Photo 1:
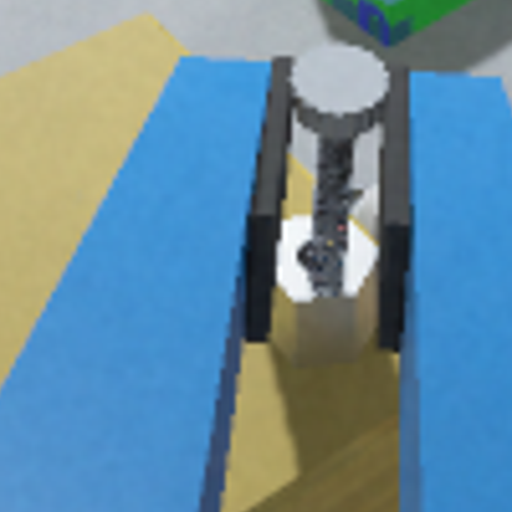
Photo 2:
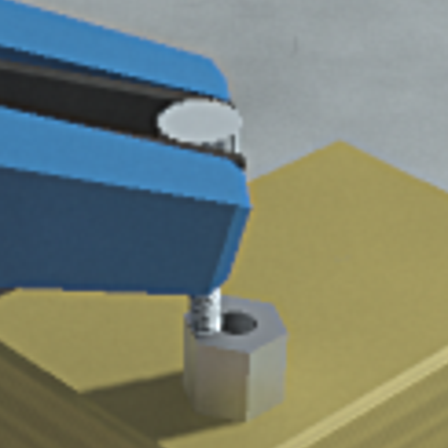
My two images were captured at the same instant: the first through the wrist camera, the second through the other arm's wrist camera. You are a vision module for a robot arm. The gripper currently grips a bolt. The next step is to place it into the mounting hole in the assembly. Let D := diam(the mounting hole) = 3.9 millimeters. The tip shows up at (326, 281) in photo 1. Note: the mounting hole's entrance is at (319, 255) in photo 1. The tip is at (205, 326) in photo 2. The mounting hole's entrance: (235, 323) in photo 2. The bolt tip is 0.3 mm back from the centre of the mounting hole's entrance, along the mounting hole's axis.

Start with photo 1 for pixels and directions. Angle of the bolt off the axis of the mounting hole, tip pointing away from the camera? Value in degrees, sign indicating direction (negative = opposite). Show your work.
Tip at (326, 281)
20 mm back along its center line: (338, 98)
If it were straight, that would be at (322, 88)
The difference has a component of 10.6 px closer to the camera
At about 9.33 px/mm, that's 10.6 / 9.33 = 1.1 mm
Its back end leans asin(1.1 / 20) = 3° that way, so its tip points farther from the camera
Answer: +3
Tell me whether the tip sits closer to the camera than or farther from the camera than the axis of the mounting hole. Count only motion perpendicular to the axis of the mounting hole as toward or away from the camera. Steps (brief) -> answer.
Photo 1: tip at (326, 281), mounting hole at (319, 255)
Photo 2: tip at (205, 326), mounting hole at (235, 323)
Let g be the gap along the axis, d the offset away from photo 1's camera, and s the offset to the right in photo 1
s ≈ 0.5 mm
In photo 1 it looks -2.0 mm out along the axis: 0.68 g + 0.73 d = -2.0
In photo 2 it looks -2.8 mm across the axis (right is positive): 0.98 d + 0.2 s = -2.8
Solving: g = 0.2 mm, d = -3.0 mm
Answer: Closer
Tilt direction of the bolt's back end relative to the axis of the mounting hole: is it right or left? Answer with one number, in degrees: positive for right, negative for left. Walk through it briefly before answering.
Tip at (326, 281)
20 mm back along its center line: (338, 98)
If it were straight, that would be at (322, 88)
The difference has a component of 15.5 px right
At about 13.62 px/mm, that's 15.5 / 13.62 = 1.1 mm
Its back end leans asin(1.1 / 20) = 3° that way, so its tip points left
Answer: +3
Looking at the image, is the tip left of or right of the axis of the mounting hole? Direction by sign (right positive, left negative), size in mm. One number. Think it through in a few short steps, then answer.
Tip at (326, 281), mounting hole at (319, 255)
Gap along the axis ≈ 0.3 mm
Pushed straight in, it lands at (326, 284)
Its miss has a component of 6.1 px right
Scale that way ≈ 12.45 px/mm
Offset = 6.1 / 12.45 = 0.5 mm
Answer: +0.5
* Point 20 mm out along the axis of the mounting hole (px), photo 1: (315, 64)
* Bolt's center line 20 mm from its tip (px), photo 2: (200, 142)
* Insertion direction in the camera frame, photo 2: [-0.06, 0.85, 0.52]
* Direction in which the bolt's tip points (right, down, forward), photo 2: [-0.01, 0.82, 0.57]
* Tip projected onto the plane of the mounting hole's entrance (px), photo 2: (205, 328)
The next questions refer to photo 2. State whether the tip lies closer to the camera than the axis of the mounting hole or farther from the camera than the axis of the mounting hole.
Closer
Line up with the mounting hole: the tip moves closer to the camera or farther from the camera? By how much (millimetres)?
Farther, 1.0 mm
